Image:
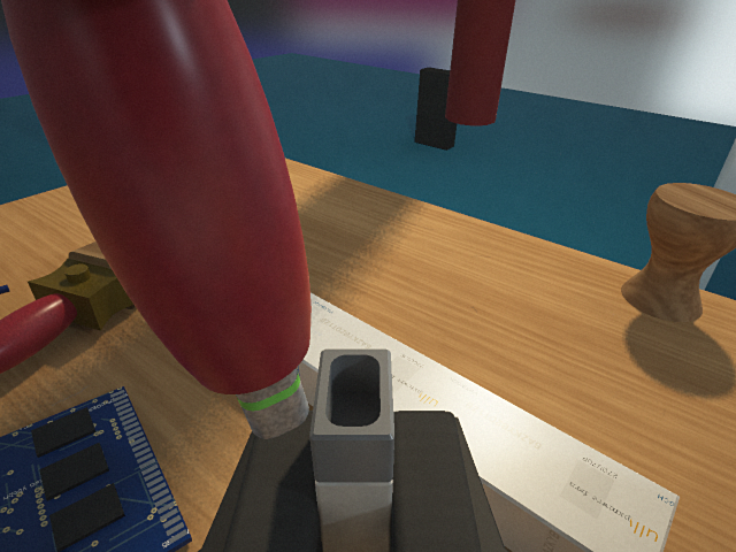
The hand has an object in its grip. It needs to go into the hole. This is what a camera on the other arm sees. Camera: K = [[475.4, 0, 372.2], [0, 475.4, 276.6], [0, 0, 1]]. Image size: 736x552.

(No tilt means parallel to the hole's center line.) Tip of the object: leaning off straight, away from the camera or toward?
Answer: Toward
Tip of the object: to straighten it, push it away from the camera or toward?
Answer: Away
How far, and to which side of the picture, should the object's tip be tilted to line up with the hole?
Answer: 8° to the left
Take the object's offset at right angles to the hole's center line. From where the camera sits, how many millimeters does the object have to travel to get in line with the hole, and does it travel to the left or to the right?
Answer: 8.1 mm, to the right
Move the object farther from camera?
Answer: Yes
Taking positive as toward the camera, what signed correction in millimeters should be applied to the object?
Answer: -2.9 mm
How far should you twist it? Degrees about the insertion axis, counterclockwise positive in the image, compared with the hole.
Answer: -27
